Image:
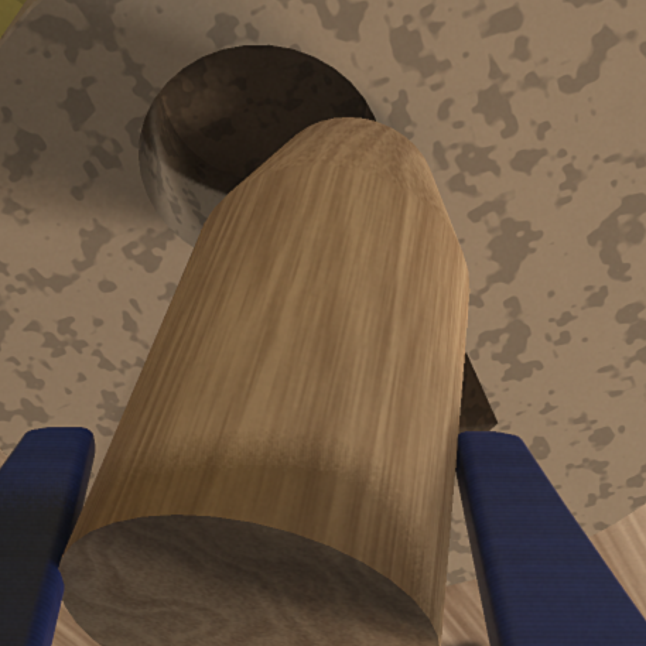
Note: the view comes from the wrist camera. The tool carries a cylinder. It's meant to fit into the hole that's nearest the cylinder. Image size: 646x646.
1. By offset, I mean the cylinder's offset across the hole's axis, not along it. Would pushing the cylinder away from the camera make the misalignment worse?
Yes
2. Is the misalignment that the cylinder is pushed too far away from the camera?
Yes
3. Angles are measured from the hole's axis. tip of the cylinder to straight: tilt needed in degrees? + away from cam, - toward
+6°
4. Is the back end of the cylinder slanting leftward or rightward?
It slants leftward.
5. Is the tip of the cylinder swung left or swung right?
It's swung right.
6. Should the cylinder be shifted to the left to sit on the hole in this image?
Yes
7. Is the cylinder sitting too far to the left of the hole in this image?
No
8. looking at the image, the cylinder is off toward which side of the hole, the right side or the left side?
the right side
